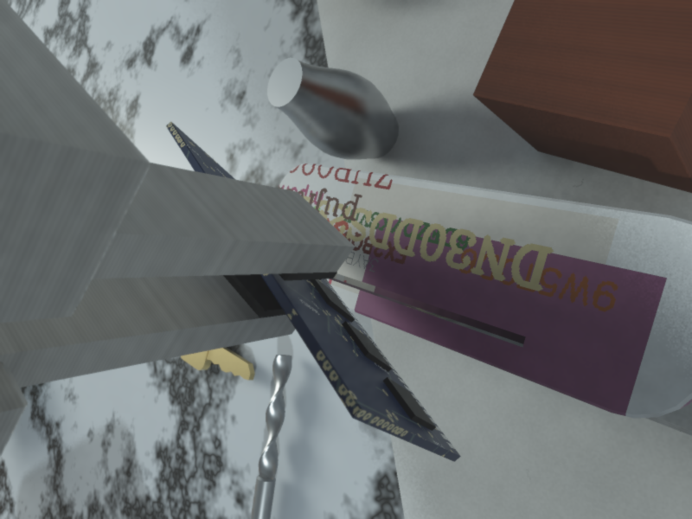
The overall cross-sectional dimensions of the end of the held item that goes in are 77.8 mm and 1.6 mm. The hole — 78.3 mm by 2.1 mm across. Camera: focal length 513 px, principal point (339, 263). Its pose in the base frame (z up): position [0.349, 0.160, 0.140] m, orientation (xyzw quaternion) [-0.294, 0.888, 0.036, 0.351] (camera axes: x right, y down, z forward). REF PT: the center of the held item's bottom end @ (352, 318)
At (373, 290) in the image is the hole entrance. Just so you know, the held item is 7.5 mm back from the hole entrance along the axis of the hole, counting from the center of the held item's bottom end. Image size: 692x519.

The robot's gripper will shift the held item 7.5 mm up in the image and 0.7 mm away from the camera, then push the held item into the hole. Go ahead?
No. Swing the held item's tail end 17° down in the image and 9° away from the camera, pivoting on its leading end. Roll it 26° counterclockwise, as seen from its tail end. Then make that move, and slide it straight in.

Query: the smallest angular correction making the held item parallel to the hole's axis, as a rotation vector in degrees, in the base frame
[-20, -1, 0]

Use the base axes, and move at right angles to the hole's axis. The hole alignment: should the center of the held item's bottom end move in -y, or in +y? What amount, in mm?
6.1 mm -y

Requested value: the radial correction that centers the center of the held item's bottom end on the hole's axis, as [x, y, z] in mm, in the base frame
[4.3, -6.1, 0.0]
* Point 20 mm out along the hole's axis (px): (318, 280)
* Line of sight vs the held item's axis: 33°
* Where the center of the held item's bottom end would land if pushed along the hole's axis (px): (371, 320)
